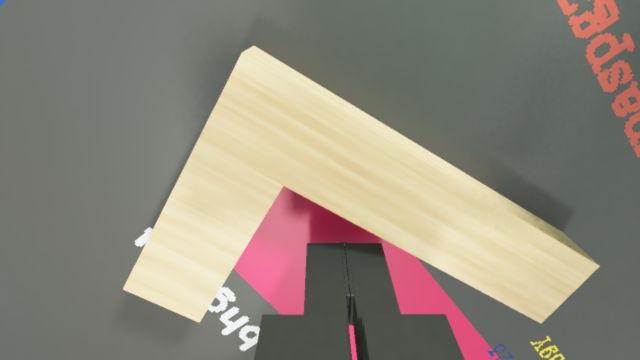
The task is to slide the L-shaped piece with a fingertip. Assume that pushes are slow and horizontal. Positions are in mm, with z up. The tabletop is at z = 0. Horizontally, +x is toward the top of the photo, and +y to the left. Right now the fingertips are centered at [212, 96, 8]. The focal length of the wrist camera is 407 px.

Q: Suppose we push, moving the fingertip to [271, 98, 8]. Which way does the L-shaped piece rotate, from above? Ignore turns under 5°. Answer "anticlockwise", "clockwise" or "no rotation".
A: anticlockwise

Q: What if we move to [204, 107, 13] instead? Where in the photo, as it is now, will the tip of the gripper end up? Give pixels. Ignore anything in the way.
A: [316, 279]
